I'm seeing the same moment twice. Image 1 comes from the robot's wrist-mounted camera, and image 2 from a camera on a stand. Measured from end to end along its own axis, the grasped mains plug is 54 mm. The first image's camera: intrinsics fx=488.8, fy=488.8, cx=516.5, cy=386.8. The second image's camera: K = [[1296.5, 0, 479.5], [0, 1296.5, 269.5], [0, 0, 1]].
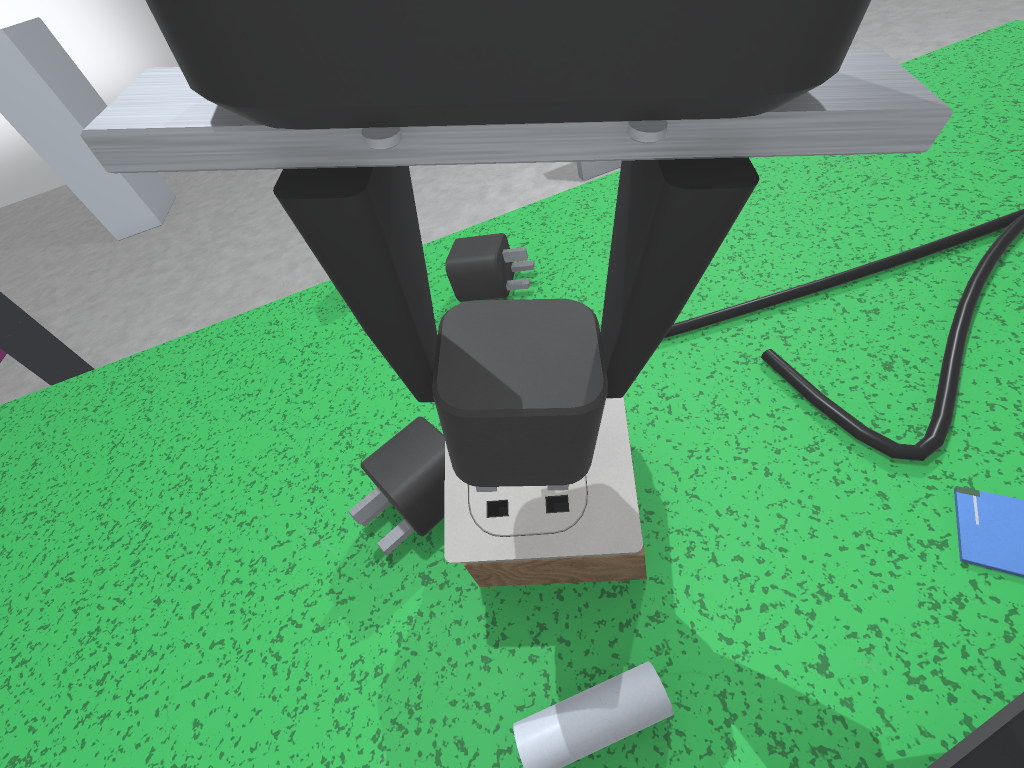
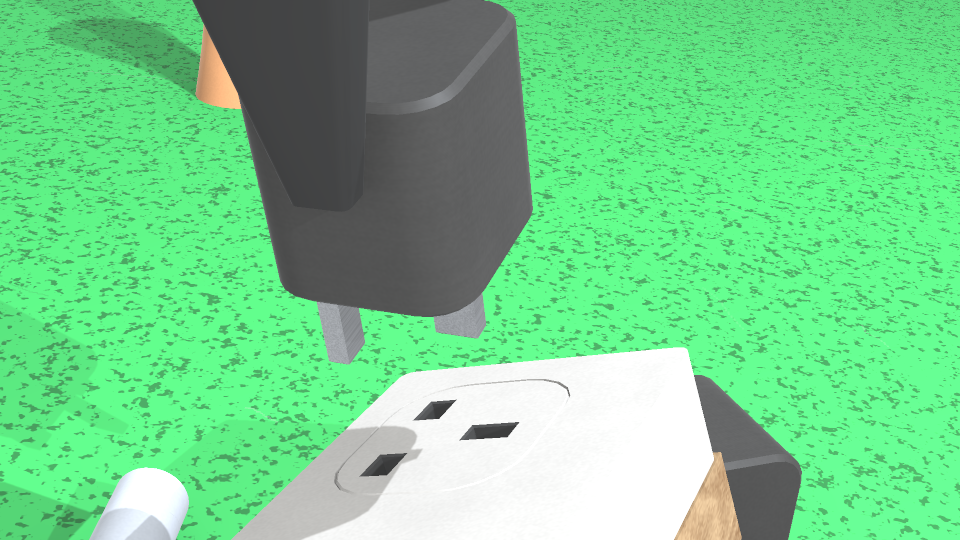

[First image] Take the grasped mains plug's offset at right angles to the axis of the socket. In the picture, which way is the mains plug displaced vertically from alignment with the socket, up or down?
Up
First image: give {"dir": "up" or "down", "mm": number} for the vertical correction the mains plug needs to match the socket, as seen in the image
{"dir": "down", "mm": 2.9}
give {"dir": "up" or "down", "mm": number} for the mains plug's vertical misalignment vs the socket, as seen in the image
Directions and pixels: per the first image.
{"dir": "up", "mm": 2.9}
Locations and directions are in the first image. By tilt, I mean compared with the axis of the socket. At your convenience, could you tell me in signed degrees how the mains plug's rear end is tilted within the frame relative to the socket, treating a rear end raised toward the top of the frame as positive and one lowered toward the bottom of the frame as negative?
+16°
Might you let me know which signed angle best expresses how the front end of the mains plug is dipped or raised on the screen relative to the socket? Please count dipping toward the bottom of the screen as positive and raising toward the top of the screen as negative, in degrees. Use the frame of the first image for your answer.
+16°
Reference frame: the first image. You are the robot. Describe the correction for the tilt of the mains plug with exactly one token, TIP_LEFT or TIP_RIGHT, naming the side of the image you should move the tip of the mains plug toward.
TIP_RIGHT
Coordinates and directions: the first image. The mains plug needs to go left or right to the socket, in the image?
Left
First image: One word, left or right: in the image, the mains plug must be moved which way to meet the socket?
left
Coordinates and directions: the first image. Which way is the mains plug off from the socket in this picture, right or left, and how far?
Right, 3.6 mm
